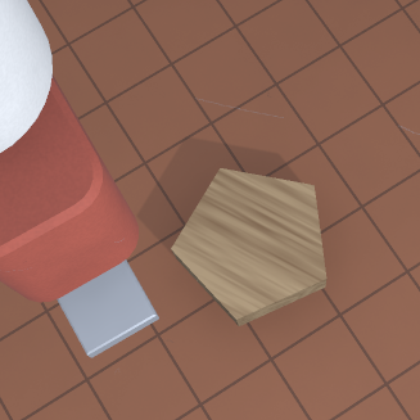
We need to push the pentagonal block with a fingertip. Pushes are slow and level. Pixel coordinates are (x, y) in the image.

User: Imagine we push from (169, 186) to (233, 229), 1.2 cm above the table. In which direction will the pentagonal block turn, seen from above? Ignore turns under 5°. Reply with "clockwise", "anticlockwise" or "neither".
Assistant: neither
